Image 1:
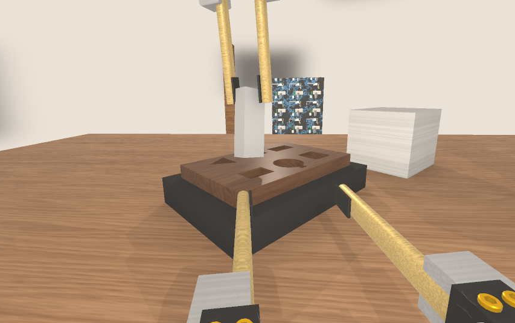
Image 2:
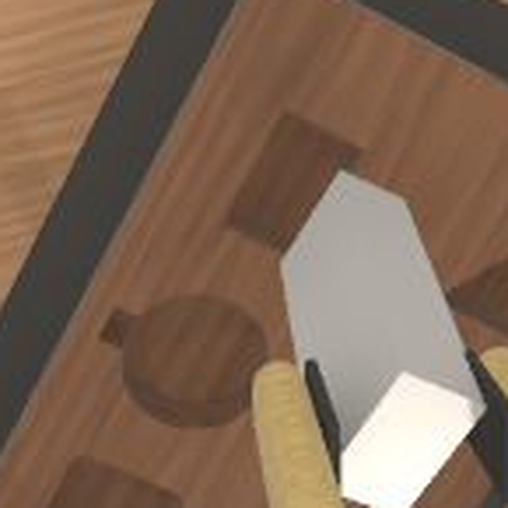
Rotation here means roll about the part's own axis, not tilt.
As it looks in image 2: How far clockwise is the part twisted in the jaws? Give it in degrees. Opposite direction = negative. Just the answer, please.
29
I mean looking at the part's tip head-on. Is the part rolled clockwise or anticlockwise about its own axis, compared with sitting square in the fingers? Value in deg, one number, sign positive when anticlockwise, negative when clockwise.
29
